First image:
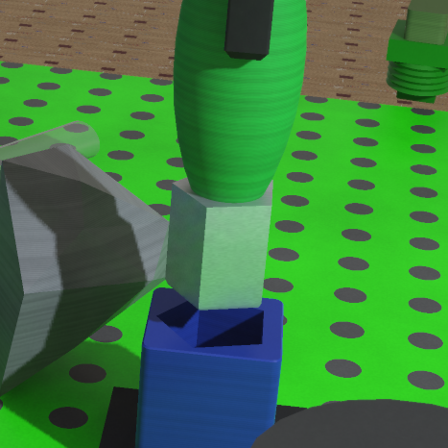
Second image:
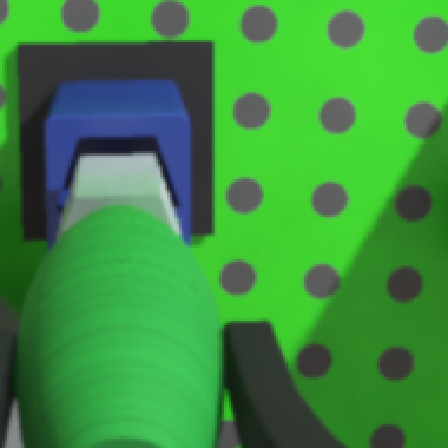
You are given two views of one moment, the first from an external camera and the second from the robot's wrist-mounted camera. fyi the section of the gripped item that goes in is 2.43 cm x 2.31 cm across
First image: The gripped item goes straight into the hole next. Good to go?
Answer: Yes. It's lined up and straight, so guide it straight in.
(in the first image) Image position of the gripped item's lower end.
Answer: [218, 289]
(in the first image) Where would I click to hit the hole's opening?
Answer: [215, 322]
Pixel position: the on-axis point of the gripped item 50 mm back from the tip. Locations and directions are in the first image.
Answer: [236, 88]
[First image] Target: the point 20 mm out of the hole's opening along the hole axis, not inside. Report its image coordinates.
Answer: [222, 247]
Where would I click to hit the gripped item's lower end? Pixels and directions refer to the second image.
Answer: [118, 202]
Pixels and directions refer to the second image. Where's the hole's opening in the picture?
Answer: [118, 188]
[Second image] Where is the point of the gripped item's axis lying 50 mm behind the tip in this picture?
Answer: [120, 316]
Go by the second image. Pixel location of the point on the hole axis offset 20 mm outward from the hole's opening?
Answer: [118, 221]
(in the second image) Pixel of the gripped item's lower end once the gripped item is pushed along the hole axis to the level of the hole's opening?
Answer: [118, 188]
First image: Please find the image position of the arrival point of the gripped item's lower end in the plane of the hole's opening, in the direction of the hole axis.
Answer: [215, 322]
